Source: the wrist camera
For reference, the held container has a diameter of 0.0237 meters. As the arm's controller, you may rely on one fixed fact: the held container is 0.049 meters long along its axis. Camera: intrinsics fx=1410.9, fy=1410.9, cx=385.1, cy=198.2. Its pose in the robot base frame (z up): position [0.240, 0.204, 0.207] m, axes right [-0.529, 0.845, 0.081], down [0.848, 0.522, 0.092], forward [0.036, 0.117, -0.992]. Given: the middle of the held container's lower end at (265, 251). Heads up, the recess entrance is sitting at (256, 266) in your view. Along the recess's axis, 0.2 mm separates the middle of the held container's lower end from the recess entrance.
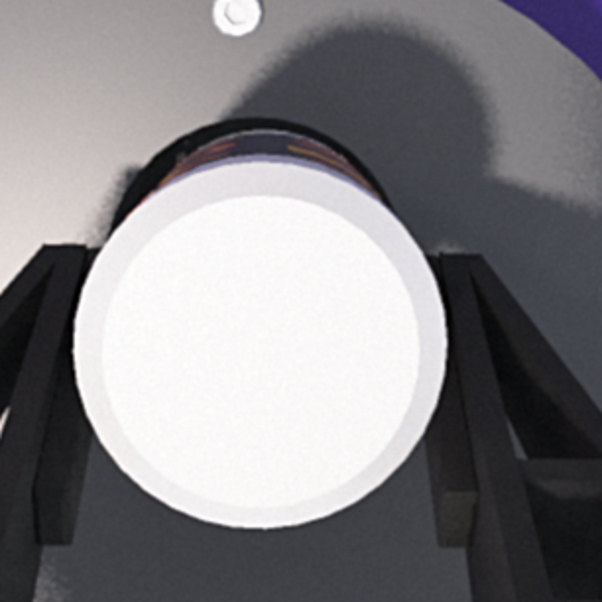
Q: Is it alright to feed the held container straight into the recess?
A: Yes. It's lined up and straight, so guide it straight in.
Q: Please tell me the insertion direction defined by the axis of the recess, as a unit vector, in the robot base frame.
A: [0.00, 0.00, -1.00]
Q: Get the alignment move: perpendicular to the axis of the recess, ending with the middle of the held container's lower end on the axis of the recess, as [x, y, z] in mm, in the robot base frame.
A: [1.7, 0.0, 0.0]
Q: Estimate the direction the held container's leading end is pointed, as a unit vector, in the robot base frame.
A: [0.00, 0.00, -1.00]
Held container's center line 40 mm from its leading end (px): (262, 326)
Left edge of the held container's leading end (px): (163, 252)
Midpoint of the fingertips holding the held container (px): (264, 273)
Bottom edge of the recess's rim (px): (257, 412)
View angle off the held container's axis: 7°
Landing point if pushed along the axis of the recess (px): (265, 251)
